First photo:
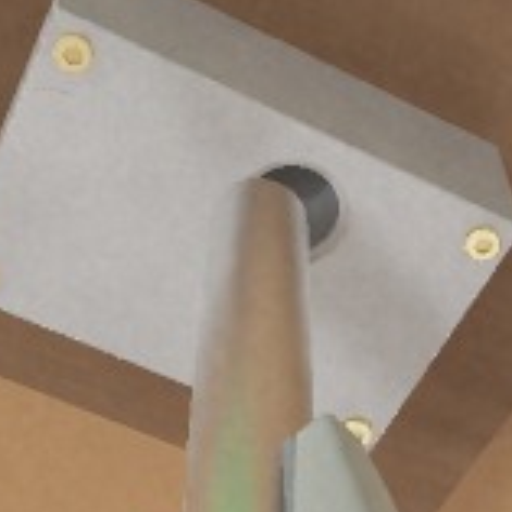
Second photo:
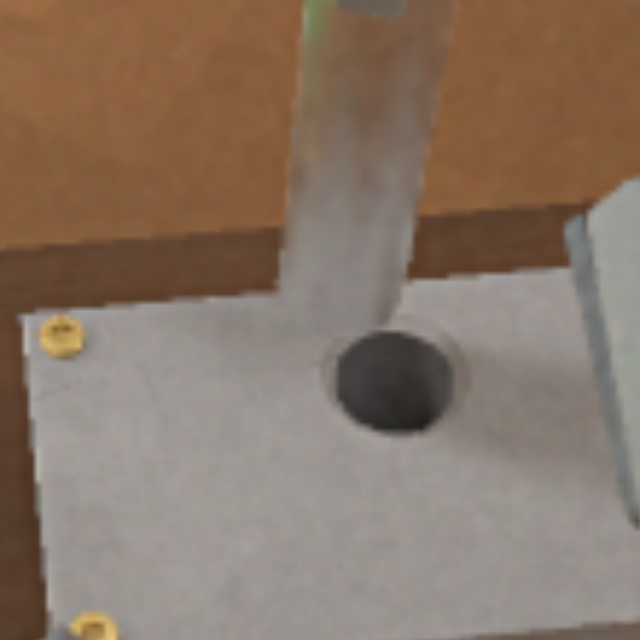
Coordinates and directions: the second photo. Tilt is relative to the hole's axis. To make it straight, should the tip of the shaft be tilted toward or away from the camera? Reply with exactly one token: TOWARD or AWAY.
TOWARD

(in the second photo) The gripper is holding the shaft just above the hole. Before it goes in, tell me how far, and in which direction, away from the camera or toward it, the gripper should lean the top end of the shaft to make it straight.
2 degrees, away from the camera

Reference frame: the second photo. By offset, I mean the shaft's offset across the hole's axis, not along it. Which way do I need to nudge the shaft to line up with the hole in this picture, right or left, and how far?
Right, 9.5 mm

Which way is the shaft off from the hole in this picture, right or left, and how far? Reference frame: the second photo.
Left, 9.5 mm

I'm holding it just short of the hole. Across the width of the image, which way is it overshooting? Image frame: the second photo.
To the left.

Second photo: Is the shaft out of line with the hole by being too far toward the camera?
No

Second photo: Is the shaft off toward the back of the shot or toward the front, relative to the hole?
Toward the back

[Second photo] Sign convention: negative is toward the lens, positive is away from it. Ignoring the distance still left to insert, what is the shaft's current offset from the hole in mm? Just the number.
1.0
